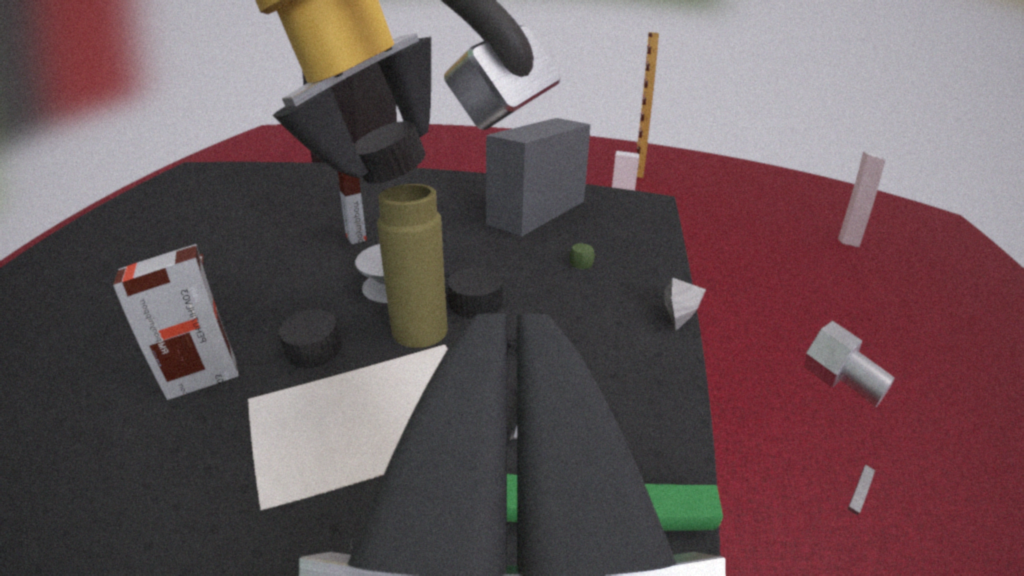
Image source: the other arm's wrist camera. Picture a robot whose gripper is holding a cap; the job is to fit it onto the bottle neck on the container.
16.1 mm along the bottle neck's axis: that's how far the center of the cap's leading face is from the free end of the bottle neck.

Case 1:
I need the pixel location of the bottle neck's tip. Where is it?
[407, 193]
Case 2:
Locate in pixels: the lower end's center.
[394, 165]
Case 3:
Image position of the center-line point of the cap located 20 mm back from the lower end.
[382, 137]
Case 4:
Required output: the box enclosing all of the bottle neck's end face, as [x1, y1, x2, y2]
[379, 183, 434, 203]
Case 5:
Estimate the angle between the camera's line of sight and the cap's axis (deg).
68°
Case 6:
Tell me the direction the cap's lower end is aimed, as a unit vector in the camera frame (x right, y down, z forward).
[0.24, 0.71, 0.66]
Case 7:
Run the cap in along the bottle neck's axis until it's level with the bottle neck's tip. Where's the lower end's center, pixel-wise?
[396, 189]
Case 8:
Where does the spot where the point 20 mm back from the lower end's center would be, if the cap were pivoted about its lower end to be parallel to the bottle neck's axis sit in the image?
[392, 134]
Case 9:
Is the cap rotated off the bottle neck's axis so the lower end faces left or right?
Right
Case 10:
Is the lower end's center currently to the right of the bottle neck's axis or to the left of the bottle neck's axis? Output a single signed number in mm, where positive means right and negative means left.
-6.7
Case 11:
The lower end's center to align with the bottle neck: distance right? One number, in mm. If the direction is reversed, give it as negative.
6.7
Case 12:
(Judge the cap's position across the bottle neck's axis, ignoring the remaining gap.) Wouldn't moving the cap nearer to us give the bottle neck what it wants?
Yes
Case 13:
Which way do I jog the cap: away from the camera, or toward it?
toward
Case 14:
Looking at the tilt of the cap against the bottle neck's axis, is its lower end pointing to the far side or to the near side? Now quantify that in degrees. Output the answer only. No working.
Far side, 7°
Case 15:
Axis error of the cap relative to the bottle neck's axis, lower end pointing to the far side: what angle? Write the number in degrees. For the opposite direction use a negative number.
7
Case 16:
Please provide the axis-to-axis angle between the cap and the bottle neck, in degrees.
19°
